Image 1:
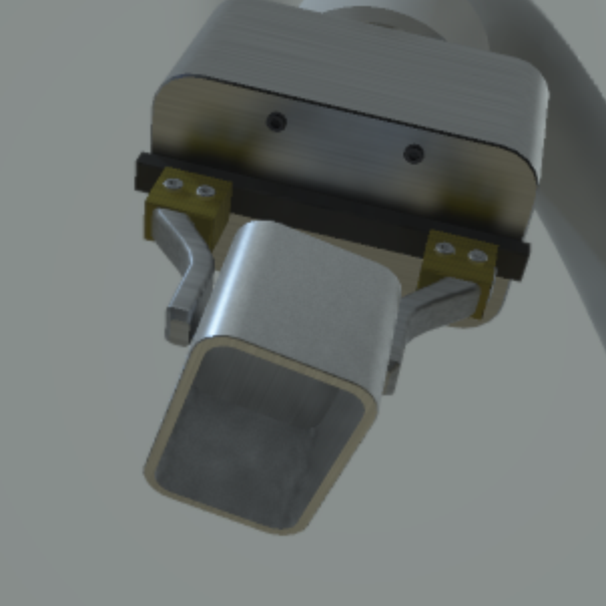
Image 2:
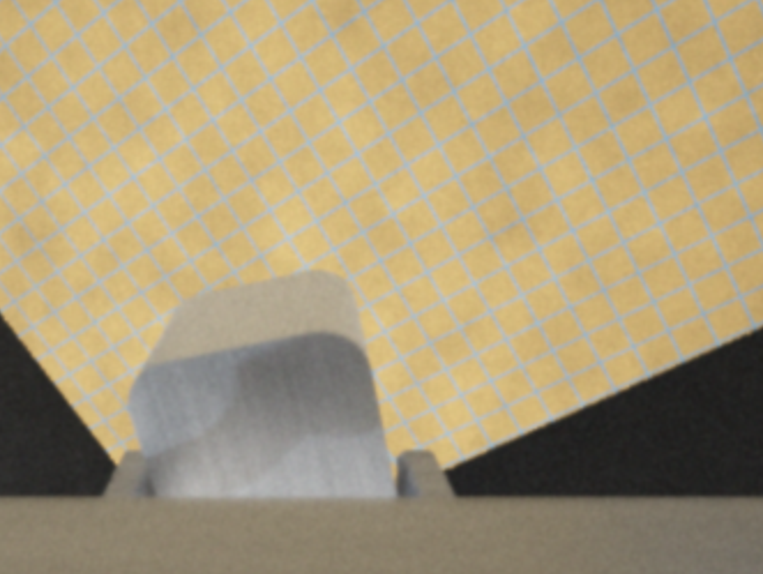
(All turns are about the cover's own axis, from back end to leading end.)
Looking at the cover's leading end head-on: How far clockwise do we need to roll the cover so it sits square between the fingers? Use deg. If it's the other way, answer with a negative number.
-13

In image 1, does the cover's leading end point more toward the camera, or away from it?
Toward

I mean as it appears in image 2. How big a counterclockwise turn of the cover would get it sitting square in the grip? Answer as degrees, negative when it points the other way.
-13

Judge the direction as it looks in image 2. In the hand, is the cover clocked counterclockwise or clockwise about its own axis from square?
Counterclockwise

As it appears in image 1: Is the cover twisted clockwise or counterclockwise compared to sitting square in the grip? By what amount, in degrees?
Clockwise, 13°
